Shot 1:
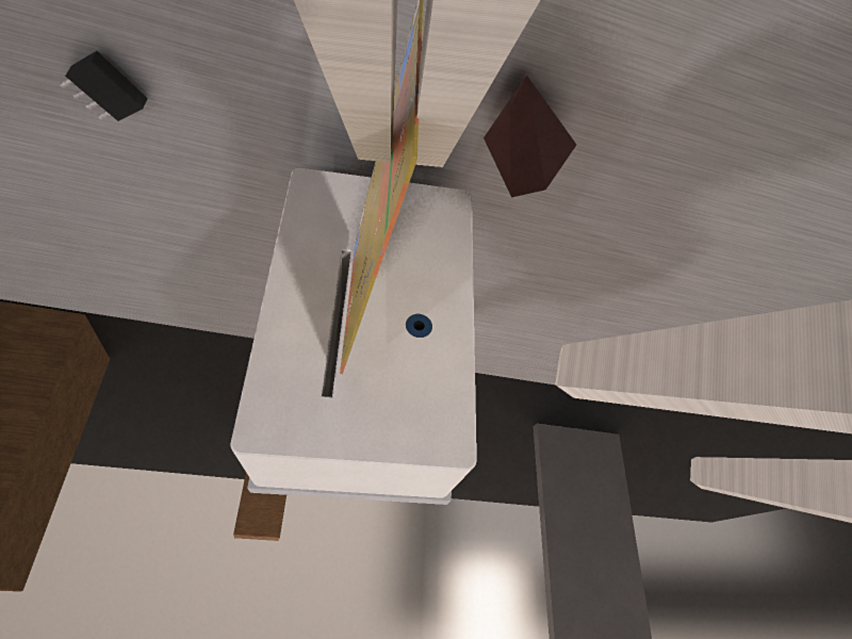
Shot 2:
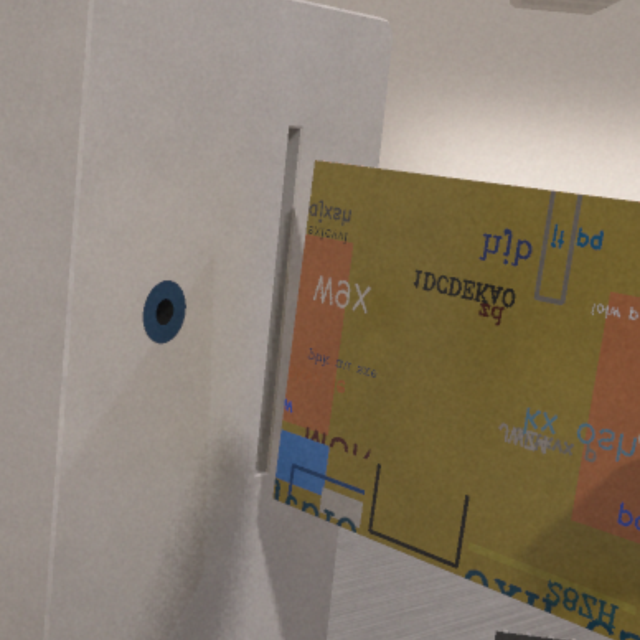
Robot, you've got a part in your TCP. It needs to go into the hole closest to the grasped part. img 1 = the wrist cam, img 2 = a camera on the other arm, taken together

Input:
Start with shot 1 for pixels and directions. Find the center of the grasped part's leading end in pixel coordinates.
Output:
(349, 300)
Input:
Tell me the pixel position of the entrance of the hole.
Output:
(337, 317)
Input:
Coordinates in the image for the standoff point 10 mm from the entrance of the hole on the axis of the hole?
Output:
(337, 301)
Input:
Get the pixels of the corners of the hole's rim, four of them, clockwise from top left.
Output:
(342, 249), (351, 250), (332, 396), (321, 395)
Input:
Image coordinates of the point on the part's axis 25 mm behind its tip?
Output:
(363, 254)
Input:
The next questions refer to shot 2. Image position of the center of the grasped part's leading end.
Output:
(294, 333)
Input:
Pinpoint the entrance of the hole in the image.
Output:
(278, 304)
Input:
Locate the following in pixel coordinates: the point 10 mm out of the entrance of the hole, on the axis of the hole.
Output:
(330, 313)
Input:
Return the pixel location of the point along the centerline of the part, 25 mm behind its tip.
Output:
(422, 368)
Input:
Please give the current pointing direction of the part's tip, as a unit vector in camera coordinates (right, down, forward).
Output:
[-0.62, -0.21, 0.76]
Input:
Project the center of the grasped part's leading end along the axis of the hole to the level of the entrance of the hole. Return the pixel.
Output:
(263, 327)
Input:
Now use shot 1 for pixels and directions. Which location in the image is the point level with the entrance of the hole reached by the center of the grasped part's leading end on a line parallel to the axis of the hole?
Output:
(349, 309)
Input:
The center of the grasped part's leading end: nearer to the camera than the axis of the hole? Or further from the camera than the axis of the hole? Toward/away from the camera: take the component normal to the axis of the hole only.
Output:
Further
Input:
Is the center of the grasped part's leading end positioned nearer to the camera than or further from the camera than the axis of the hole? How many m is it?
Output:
0.0032 m further
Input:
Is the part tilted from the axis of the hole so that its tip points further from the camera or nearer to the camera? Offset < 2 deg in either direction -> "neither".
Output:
neither
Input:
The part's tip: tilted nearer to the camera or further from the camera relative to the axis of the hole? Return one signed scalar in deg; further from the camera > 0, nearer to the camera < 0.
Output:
-1
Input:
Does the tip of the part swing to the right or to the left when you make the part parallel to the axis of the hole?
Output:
Right
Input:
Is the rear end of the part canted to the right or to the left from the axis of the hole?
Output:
Right
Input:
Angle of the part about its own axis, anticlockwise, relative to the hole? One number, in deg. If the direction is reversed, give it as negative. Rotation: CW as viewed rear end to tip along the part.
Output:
0
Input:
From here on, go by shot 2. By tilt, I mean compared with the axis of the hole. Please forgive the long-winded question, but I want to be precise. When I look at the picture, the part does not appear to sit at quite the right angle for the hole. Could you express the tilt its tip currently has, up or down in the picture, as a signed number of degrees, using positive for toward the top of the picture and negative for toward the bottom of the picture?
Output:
+3°
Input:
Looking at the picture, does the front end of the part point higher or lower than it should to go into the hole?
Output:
higher
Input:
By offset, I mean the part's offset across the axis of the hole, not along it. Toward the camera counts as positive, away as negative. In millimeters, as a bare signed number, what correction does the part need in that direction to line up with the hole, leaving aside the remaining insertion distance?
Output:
-3.0
